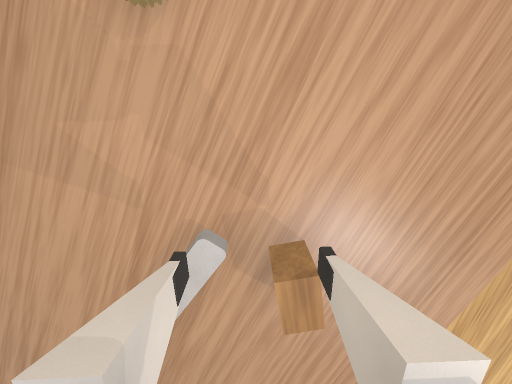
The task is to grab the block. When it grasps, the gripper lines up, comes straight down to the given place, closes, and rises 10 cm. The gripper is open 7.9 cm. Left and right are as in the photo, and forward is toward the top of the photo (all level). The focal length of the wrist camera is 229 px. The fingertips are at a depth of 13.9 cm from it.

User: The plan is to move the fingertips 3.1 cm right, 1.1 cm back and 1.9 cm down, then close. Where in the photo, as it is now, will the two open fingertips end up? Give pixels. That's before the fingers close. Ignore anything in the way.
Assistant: (241, 260) and (353, 257)

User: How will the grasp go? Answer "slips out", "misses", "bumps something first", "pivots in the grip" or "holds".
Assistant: holds
